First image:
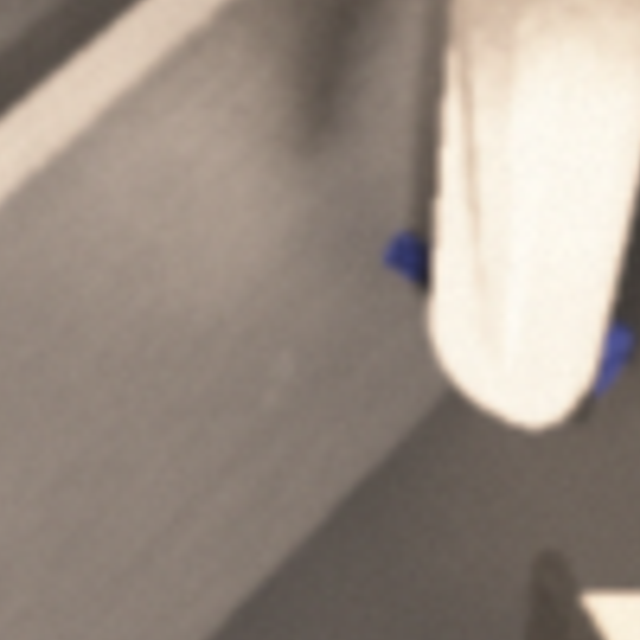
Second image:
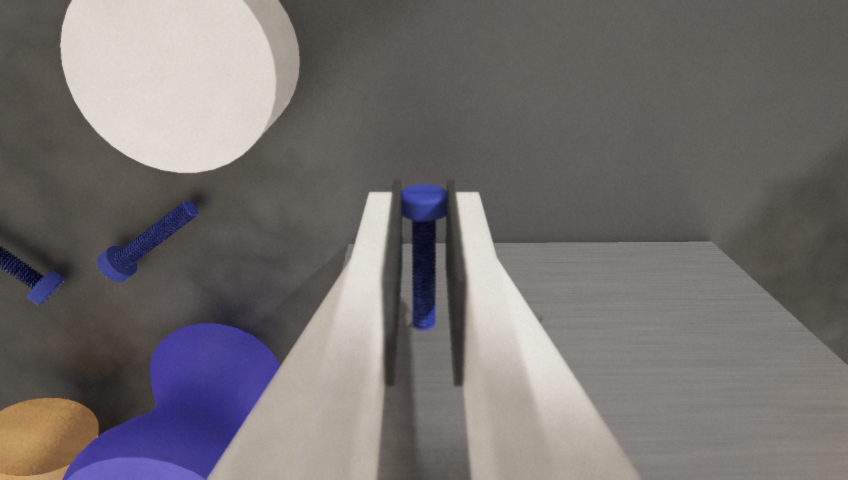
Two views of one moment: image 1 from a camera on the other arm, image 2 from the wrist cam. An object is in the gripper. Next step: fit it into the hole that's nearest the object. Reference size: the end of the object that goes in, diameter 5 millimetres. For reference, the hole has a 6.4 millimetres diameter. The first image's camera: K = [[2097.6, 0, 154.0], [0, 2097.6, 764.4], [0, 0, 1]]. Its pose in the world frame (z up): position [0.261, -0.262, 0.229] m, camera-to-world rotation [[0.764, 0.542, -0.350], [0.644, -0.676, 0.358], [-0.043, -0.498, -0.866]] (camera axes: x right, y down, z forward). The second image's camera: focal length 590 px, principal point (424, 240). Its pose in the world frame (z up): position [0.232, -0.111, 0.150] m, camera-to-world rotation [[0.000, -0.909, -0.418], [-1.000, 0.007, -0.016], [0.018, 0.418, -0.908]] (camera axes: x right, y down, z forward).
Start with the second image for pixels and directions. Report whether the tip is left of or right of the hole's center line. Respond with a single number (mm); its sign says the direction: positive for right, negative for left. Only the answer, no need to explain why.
2.8
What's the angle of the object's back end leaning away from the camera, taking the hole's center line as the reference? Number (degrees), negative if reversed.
-1
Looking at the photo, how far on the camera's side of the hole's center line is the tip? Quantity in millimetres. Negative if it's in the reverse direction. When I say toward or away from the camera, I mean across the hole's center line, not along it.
2.5
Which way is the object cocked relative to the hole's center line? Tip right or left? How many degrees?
0°
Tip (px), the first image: (395, 248)
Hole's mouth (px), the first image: (407, 249)
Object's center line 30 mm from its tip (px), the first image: (607, 365)
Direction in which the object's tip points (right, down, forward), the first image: [-0.76, -0.53, 0.37]
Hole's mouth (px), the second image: (411, 318)
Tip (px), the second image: (424, 323)
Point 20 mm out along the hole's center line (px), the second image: (410, 234)
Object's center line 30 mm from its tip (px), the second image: (423, 193)
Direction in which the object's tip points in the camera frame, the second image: [0.00, 0.90, 0.43]
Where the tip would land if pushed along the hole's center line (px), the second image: (424, 324)
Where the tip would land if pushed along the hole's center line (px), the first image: (394, 248)
